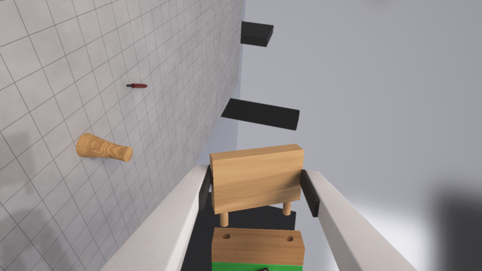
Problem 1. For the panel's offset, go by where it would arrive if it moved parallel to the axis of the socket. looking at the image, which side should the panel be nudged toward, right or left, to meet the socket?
right
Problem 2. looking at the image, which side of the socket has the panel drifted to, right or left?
left
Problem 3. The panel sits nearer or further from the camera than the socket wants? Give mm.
Nearer, 1.8 mm.
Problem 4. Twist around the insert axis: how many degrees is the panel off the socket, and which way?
17°, counterclockwise
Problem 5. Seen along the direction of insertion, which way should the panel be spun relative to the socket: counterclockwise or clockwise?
It should be spun clockwise.
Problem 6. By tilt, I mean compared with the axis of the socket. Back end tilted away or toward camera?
toward
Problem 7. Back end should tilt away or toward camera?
away
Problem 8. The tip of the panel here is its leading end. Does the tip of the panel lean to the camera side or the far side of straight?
It leans to the far side, by 2°.
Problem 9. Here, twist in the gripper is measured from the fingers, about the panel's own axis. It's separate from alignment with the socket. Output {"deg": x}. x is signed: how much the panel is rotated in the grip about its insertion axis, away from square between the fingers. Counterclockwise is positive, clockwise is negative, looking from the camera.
{"deg": 17}
